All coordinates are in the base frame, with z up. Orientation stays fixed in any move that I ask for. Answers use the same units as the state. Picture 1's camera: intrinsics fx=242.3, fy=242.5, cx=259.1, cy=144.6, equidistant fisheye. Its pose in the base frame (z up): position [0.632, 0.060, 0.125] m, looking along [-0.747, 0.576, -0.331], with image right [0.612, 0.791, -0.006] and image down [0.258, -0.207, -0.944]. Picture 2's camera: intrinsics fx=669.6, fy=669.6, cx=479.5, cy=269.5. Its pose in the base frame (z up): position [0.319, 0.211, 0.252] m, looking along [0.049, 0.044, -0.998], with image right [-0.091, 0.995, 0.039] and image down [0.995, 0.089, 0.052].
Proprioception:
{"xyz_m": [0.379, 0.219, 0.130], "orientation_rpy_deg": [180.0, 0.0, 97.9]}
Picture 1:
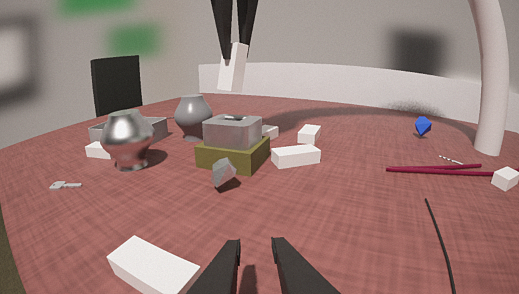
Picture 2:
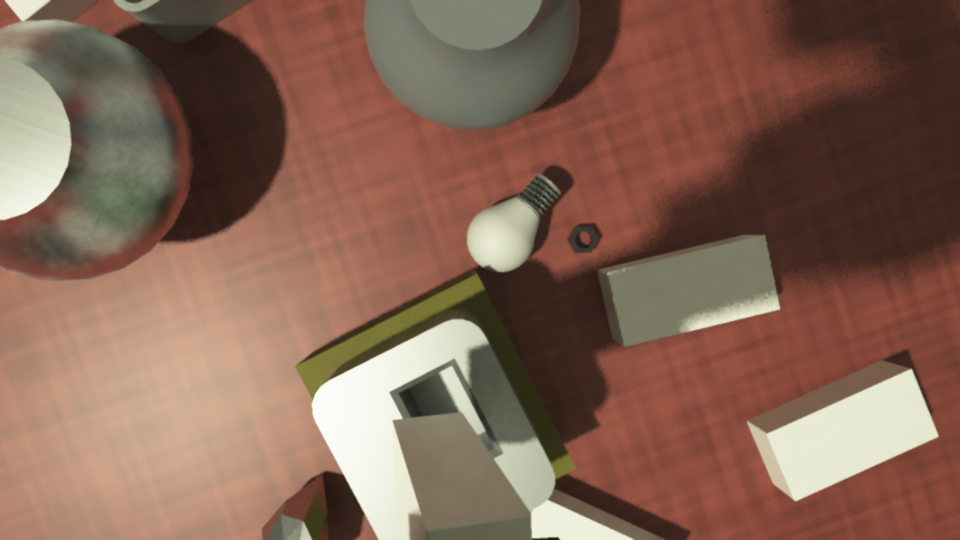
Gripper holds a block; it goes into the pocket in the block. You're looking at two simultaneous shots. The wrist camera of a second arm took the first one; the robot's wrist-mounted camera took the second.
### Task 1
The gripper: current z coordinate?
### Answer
0.130 m
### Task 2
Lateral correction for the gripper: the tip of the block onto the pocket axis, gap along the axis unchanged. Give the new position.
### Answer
[0.377, 0.223, 0.130]
